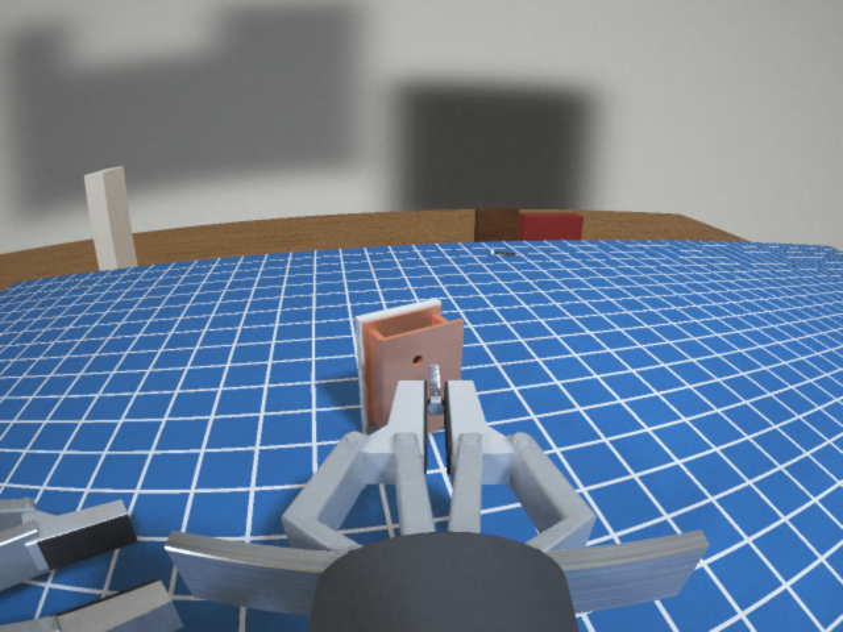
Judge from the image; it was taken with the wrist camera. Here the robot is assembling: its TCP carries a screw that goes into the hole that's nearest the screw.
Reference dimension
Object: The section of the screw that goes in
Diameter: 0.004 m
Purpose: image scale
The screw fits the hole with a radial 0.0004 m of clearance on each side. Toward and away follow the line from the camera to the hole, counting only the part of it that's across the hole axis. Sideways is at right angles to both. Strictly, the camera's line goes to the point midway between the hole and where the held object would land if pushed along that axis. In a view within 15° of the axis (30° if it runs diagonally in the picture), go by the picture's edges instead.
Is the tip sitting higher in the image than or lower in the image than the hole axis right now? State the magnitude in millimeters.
1.9 mm higher

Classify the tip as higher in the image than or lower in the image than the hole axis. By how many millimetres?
1.9 mm higher

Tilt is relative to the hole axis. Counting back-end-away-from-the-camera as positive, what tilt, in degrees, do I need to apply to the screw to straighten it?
23 degrees

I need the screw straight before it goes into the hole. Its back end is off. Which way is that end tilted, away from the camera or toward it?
Toward the camera.

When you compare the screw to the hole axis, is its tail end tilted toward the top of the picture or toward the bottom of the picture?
Down

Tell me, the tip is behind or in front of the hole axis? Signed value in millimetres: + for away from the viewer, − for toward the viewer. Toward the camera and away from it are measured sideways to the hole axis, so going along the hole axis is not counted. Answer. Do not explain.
1.4

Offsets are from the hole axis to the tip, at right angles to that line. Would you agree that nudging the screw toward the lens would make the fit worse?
No

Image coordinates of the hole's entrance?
(417, 360)

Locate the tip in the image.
(434, 368)

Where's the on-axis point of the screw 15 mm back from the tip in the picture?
(435, 388)

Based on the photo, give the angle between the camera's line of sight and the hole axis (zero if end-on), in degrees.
42

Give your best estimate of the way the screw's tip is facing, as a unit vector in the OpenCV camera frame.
[0.01, -0.40, 0.91]

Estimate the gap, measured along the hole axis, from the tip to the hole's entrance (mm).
9.1

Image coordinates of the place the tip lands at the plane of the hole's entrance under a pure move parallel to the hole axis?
(422, 358)
